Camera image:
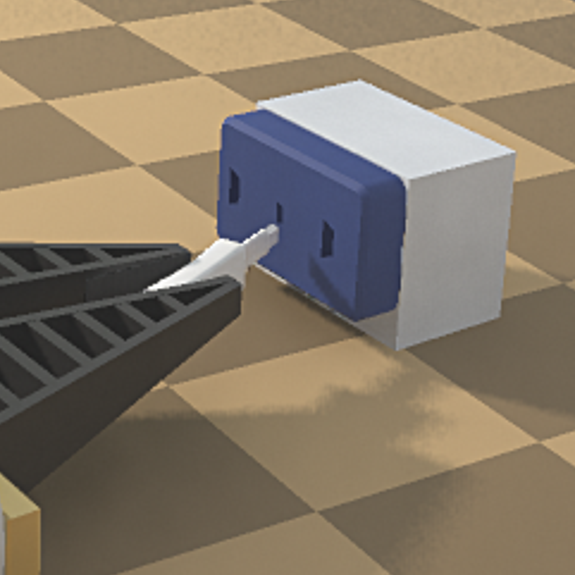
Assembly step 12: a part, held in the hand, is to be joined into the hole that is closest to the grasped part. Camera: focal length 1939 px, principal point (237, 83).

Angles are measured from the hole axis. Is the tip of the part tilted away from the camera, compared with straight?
Yes

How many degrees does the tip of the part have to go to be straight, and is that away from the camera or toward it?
20°, toward the camera

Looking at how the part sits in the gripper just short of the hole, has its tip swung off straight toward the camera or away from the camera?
Its tip has swung 20° away from the camera.

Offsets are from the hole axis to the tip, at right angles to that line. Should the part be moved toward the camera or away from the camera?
away from the camera

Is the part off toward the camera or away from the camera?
toward the camera

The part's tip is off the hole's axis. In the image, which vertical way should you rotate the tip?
Down

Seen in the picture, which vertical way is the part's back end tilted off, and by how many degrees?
Down, 12°

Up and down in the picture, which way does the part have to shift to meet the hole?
Up

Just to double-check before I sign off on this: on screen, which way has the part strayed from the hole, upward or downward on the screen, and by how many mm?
Downward, 3.9 mm

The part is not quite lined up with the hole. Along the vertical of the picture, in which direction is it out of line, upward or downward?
Downward
